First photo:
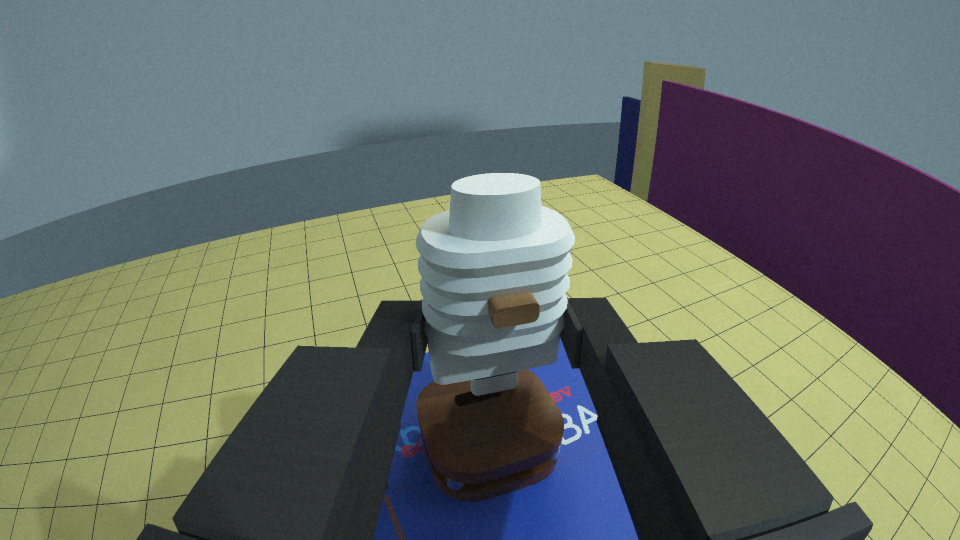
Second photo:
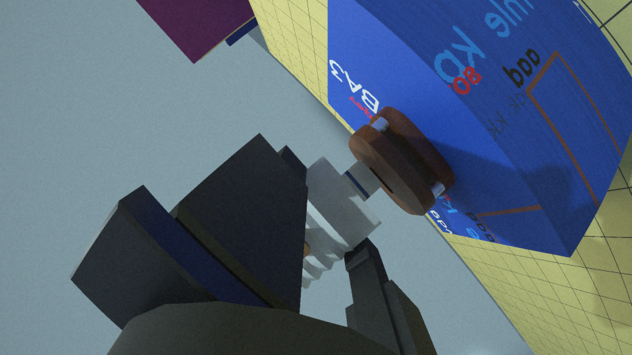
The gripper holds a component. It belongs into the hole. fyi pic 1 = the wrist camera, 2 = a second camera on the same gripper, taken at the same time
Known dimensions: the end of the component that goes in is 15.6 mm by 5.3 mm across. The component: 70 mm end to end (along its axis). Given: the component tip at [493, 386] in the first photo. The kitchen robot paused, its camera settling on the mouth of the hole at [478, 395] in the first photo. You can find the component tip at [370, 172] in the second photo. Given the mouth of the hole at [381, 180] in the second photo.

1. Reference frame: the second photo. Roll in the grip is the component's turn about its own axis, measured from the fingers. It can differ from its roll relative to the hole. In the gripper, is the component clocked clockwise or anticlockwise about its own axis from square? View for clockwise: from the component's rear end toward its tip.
anticlockwise
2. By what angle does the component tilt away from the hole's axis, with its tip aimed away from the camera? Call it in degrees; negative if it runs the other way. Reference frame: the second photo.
0
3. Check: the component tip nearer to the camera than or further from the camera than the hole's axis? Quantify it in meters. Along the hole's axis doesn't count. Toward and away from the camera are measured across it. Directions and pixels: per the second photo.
further, 0.0009 m
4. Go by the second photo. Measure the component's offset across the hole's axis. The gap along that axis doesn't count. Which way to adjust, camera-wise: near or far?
Near.
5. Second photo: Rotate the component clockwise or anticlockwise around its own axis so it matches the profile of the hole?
anticlockwise
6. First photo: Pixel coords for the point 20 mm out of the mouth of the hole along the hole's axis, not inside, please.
[477, 351]
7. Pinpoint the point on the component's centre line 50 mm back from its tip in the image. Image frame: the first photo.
[495, 254]
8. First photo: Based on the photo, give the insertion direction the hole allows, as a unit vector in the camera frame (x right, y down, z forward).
[0.01, 0.85, 0.52]
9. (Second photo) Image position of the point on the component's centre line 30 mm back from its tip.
[320, 217]
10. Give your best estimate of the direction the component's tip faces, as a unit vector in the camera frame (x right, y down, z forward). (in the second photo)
[0.75, -0.66, 0.04]
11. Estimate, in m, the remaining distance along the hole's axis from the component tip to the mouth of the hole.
0.0011 m
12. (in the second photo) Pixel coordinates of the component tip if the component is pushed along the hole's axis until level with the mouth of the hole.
[372, 171]
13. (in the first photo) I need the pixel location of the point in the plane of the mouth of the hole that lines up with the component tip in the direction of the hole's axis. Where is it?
[493, 389]
